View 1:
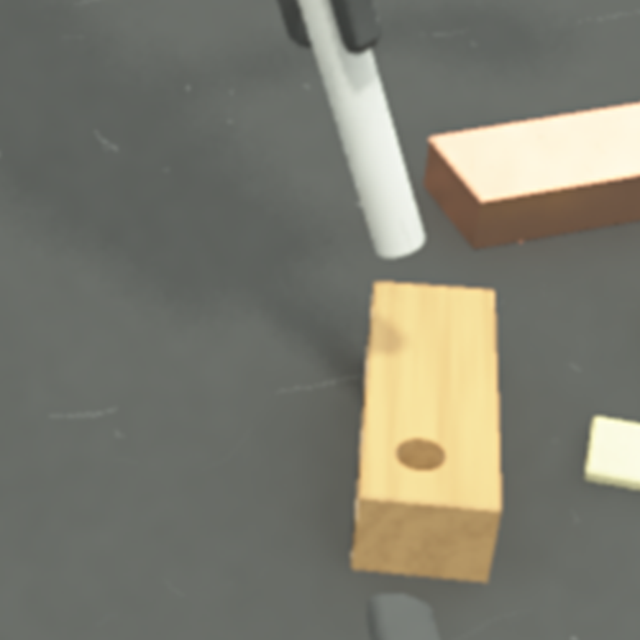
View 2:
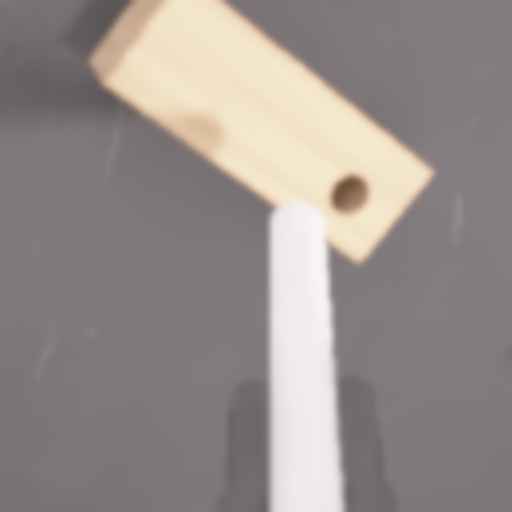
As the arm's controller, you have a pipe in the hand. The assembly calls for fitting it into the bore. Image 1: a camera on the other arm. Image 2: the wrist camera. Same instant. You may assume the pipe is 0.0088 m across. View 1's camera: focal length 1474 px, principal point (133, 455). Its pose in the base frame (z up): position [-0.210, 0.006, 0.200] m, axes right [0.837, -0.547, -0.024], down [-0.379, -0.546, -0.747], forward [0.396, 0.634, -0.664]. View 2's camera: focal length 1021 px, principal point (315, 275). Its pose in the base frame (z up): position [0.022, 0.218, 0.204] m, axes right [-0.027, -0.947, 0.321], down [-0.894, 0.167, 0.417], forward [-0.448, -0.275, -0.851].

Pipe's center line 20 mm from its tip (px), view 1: (371, 146)
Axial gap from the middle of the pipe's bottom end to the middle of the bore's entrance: 30.9 mm
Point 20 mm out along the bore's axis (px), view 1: (432, 369)
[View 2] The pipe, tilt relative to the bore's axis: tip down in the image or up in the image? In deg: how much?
12° up
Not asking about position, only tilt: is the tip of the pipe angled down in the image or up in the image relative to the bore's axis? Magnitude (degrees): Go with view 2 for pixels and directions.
12° up
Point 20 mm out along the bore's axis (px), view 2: (386, 231)
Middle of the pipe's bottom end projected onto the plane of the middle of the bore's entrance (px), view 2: (249, 165)
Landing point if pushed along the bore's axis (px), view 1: (384, 377)
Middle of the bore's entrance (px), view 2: (350, 195)
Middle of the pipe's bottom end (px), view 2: (296, 224)
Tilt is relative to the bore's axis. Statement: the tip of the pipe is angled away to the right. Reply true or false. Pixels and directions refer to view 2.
true
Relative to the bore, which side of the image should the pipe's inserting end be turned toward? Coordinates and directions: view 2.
Left
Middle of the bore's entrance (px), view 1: (420, 454)
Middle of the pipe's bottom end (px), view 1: (400, 244)
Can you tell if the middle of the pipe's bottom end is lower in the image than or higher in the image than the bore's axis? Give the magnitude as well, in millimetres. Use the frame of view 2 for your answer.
8.9 mm higher
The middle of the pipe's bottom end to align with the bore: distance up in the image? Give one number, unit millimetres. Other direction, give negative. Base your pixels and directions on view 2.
-8.9
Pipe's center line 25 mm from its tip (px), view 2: (300, 318)
